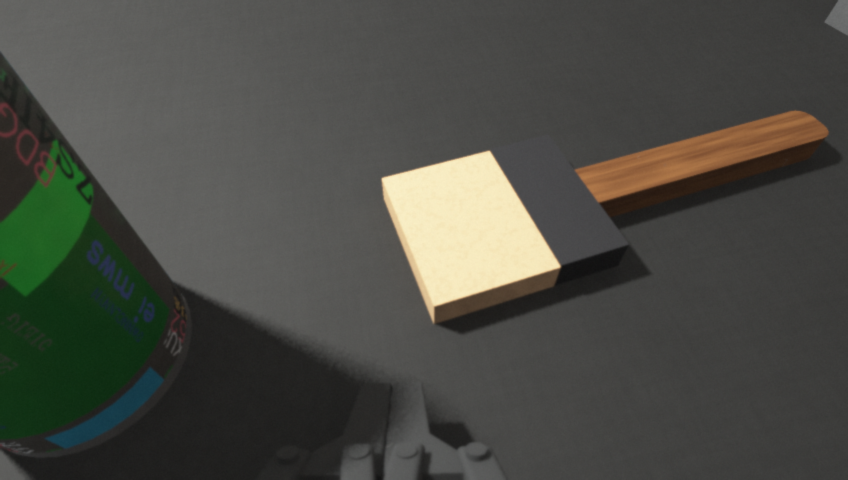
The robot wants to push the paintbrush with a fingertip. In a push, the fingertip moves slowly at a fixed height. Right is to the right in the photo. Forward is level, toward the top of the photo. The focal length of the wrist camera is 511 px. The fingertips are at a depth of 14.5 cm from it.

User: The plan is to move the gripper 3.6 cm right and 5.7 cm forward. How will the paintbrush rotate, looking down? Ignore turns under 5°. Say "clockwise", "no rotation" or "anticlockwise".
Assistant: clockwise

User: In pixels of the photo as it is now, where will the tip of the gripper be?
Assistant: (500, 247)

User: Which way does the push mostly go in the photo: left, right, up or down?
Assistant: up
